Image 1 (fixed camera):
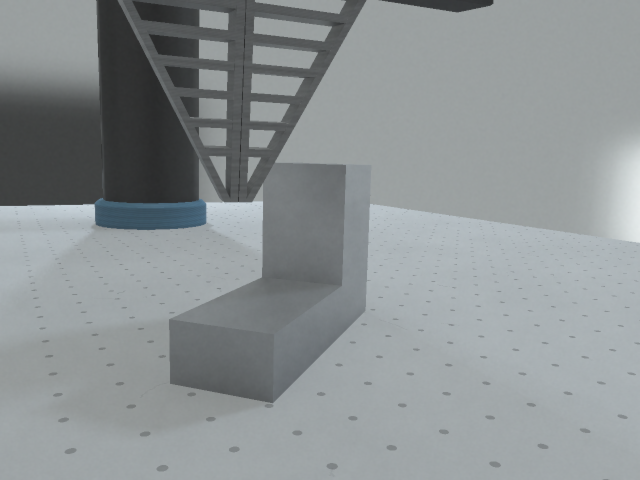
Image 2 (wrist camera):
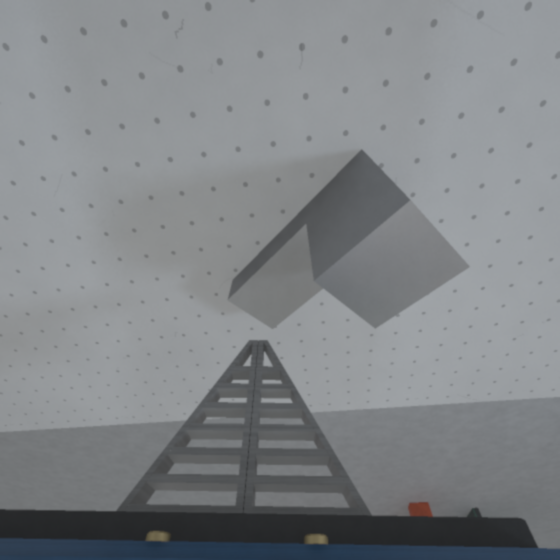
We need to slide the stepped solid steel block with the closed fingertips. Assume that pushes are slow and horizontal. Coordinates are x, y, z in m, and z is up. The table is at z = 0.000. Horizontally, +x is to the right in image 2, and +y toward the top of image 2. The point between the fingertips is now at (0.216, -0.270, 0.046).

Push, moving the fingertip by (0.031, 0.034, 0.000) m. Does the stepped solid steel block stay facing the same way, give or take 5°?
Yes.

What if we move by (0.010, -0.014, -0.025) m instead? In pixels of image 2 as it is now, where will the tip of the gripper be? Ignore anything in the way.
(283, 325)

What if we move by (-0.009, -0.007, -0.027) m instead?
(245, 311)

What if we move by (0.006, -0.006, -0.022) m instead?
(275, 317)

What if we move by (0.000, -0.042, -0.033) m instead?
(266, 351)

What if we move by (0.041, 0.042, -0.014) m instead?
(375, 231)

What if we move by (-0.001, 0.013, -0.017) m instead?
(258, 291)

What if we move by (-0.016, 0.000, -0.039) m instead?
(232, 284)
